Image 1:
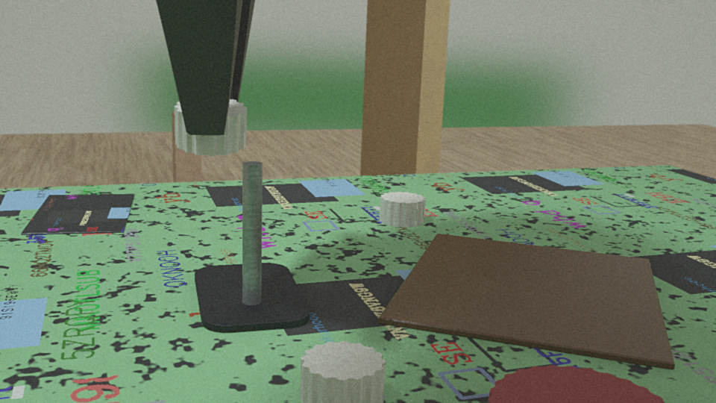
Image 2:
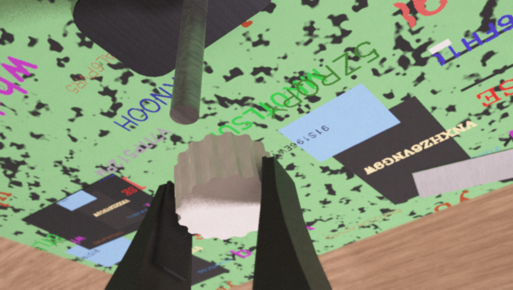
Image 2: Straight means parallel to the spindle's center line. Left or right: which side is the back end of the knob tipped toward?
Right

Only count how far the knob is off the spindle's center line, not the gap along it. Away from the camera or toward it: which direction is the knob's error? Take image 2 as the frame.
Away from the camera.

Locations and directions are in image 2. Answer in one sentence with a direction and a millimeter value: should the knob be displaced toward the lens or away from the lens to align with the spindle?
It should be displaced 11.9 mm toward the lens.

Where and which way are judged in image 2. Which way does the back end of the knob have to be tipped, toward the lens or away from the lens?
Away from the lens

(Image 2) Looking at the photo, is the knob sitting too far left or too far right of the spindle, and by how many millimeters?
Too far right, 11.7 mm

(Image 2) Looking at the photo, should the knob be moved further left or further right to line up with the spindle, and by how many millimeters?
Further left, 11.7 mm

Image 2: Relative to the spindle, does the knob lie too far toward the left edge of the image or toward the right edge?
It lies too far toward the right edge.
